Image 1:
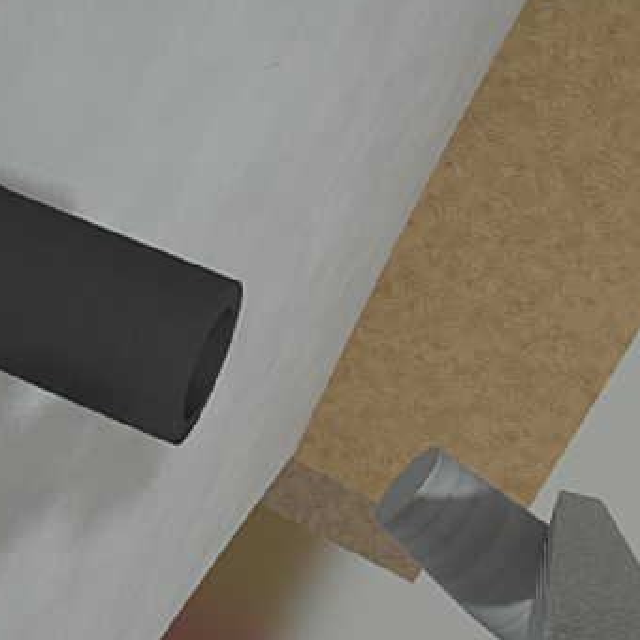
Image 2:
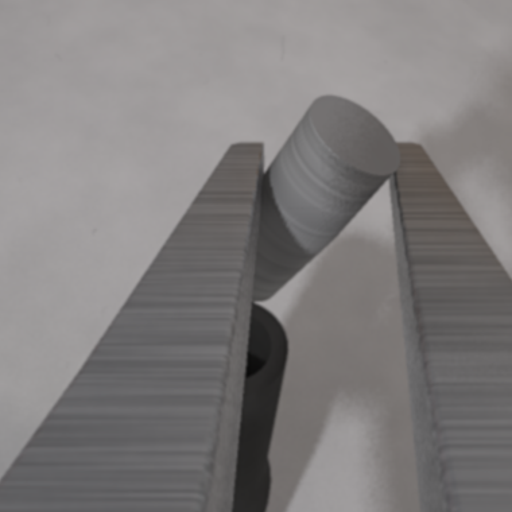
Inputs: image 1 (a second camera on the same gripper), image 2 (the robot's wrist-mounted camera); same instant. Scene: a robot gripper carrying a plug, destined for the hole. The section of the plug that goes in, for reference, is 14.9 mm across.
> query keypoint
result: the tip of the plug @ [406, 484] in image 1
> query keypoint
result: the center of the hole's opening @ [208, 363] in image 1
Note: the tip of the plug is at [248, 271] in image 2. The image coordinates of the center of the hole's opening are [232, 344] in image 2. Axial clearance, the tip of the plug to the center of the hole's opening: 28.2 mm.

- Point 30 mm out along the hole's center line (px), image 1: [430, 451]
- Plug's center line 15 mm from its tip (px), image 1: [496, 559]
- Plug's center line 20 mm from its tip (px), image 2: [309, 192]
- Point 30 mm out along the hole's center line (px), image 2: [248, 229]
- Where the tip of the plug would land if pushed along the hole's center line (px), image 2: [232, 381]
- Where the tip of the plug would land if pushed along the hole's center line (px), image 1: [185, 396]

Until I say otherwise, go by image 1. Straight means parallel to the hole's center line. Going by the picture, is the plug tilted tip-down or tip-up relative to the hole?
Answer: tip-up

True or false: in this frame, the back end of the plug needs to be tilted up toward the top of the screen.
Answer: True

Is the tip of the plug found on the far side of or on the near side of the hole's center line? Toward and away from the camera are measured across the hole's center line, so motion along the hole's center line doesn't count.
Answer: Near side

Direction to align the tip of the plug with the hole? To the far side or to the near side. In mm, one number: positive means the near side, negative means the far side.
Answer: -6.0

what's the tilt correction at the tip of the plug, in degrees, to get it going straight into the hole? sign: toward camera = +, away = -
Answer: -12°

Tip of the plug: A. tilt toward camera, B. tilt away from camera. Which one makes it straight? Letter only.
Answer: B
